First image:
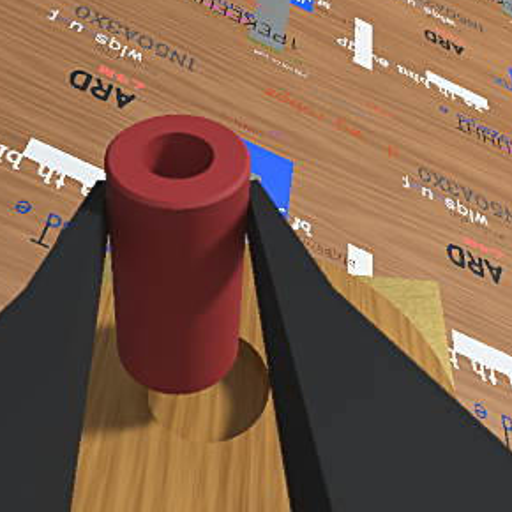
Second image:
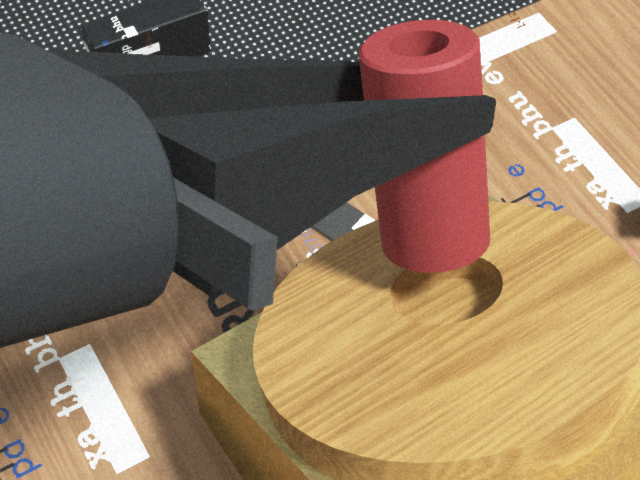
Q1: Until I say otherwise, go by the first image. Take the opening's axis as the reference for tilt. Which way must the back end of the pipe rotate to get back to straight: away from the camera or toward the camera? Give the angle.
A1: Toward the camera, 4°
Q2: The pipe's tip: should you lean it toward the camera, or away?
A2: away
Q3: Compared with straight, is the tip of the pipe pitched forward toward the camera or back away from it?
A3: The tip is pitched forward toward the camera.
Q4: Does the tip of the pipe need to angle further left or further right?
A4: Further right
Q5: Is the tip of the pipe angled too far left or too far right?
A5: Too far left
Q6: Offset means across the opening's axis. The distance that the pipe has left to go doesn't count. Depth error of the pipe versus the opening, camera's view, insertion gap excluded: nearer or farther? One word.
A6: farther
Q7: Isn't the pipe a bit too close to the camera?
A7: No
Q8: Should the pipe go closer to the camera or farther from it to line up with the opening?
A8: Closer
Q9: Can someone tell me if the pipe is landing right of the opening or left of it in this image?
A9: It's landing left of it.
